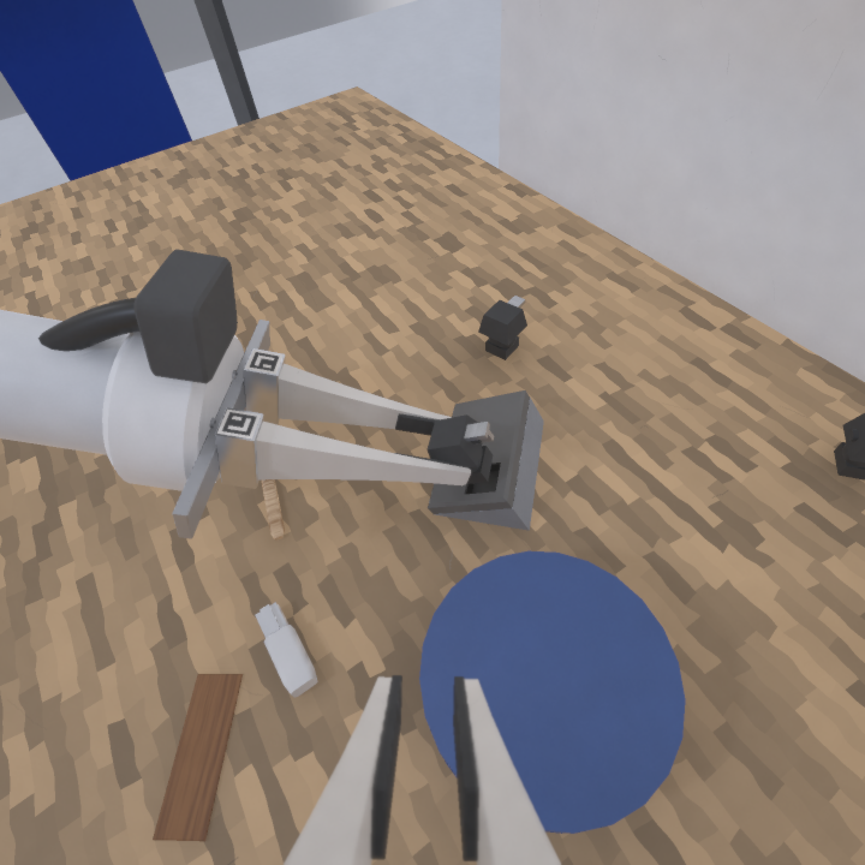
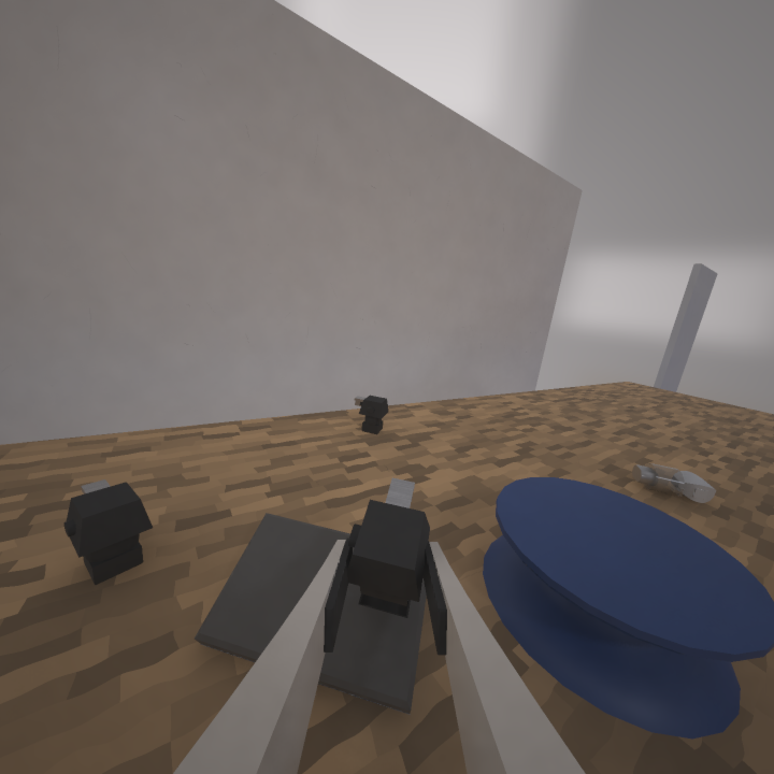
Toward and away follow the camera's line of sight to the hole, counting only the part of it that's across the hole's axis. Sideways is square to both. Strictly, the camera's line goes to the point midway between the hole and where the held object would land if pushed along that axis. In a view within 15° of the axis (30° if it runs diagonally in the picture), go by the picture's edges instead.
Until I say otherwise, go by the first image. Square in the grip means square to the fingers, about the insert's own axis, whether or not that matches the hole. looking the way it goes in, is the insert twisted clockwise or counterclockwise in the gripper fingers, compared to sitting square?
clockwise

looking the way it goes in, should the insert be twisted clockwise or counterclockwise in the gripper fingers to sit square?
counterclockwise

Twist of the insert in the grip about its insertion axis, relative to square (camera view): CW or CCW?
CW
